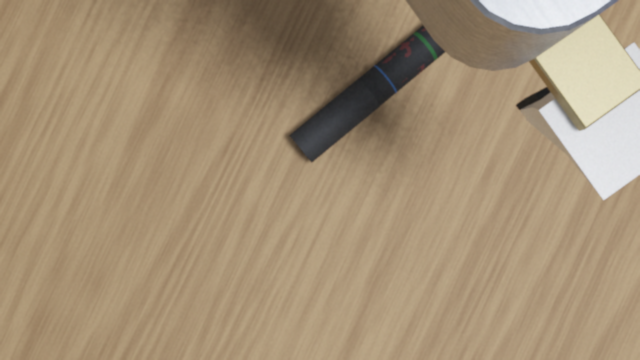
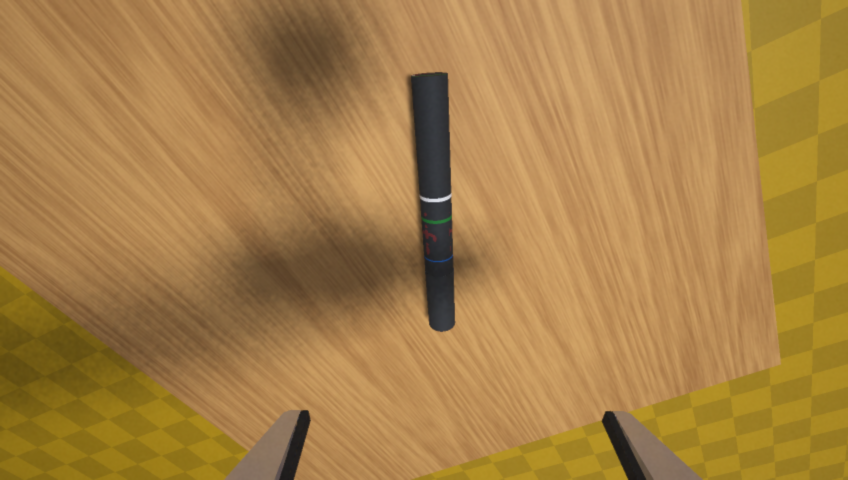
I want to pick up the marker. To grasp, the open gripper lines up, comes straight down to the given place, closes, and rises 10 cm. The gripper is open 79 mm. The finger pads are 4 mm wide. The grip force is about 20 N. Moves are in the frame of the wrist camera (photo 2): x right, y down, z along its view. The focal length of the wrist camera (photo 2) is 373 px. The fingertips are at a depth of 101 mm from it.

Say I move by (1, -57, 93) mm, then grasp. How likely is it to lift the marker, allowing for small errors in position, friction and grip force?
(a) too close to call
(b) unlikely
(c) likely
a

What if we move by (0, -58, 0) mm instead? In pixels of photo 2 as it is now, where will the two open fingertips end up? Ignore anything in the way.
(310, 200) and (602, 202)

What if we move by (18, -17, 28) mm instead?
(387, 326) and (616, 327)

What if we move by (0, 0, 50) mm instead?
(348, 356) and (543, 357)

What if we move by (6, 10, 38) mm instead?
(358, 392) and (571, 393)
